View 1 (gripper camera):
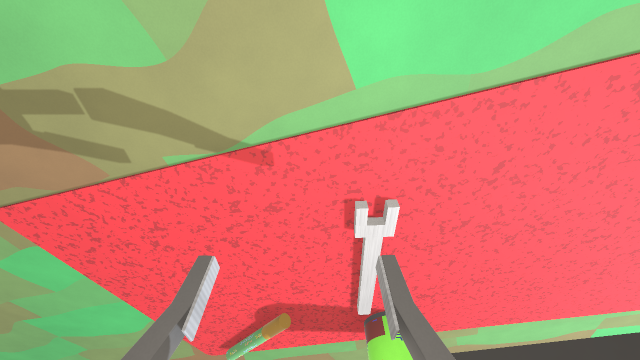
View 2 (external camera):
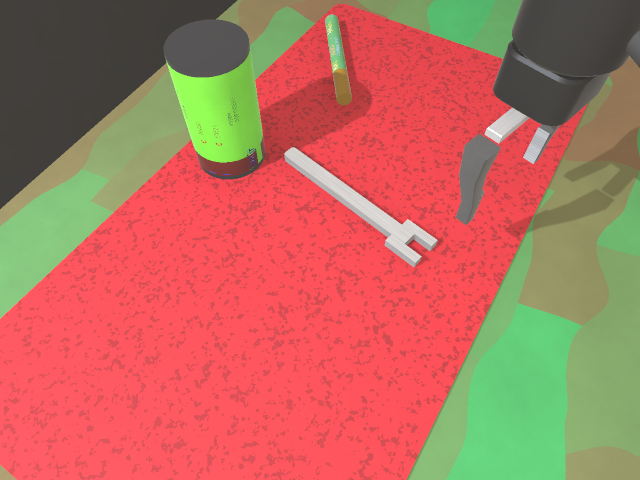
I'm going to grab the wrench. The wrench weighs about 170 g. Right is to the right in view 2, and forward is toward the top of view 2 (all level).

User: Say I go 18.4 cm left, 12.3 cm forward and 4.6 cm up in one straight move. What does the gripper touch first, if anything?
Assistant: The can
